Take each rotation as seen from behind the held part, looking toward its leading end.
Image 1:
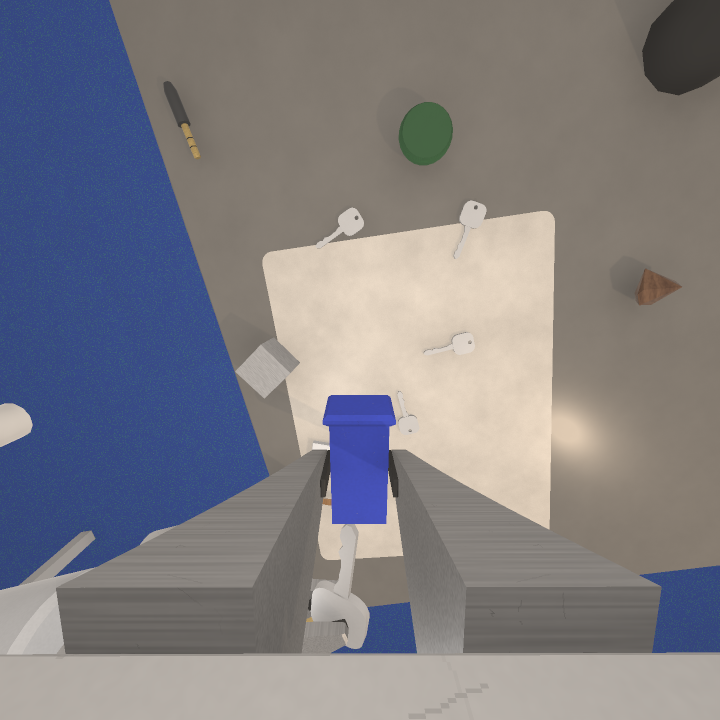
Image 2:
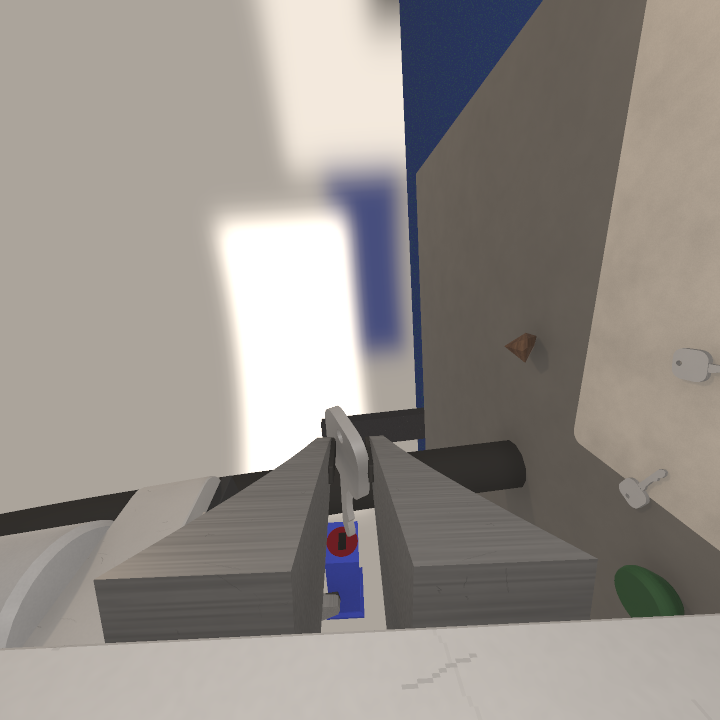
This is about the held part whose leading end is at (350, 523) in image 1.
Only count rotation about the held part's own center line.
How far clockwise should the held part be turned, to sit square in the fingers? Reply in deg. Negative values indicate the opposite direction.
+25
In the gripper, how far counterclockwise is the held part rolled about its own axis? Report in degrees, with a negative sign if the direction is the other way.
+25
